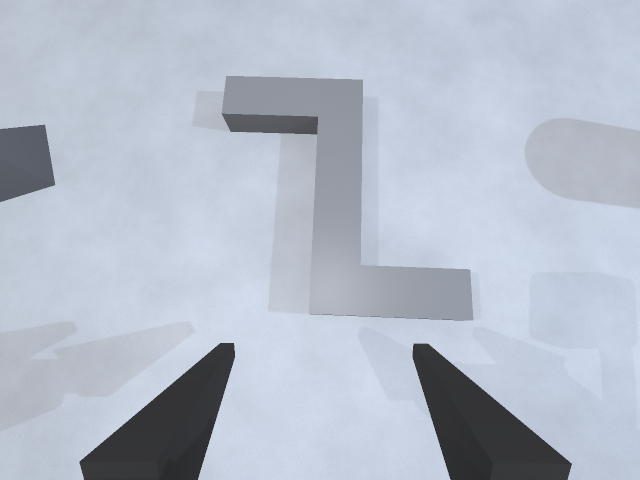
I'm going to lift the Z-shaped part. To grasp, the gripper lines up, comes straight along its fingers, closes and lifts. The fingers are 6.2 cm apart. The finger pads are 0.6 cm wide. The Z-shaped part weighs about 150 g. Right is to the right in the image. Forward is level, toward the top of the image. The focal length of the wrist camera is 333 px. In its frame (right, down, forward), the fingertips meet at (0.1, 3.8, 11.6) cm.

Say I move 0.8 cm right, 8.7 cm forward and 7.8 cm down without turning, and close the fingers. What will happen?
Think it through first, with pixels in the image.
Open fingertips: (286, 195) and (384, 195)
Their height above the table: 1.1 cm
Way in: clear.
The fingers overlap it by 1.4 cm from their tips.
Width at the pads: 2.8 cm
Once gripped, the pads press on it head-on.
Weight: about 150 g
Center of mass: (337, 193)
The pads can hold that.
Answer: It's held firmly, and lifts cleanly.
